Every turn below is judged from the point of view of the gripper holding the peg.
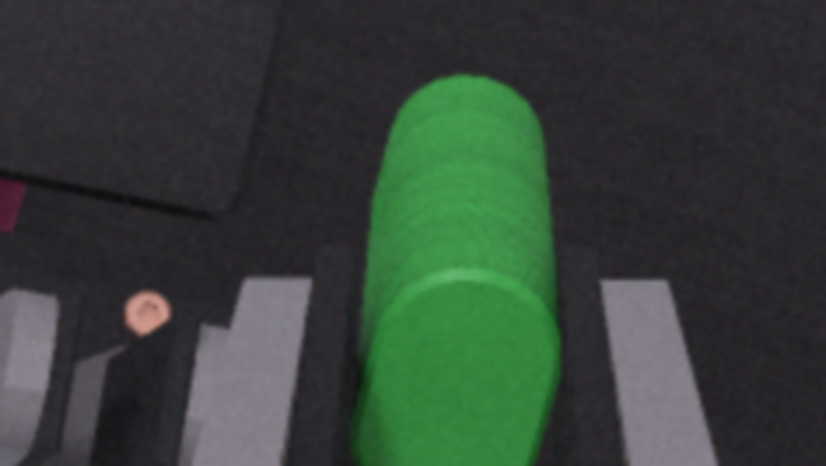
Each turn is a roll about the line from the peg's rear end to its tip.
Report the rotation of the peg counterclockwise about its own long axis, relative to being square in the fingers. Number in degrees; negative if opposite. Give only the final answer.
-14

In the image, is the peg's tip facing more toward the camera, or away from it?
away

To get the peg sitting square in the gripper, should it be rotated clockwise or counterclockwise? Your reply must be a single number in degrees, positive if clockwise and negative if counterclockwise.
-14
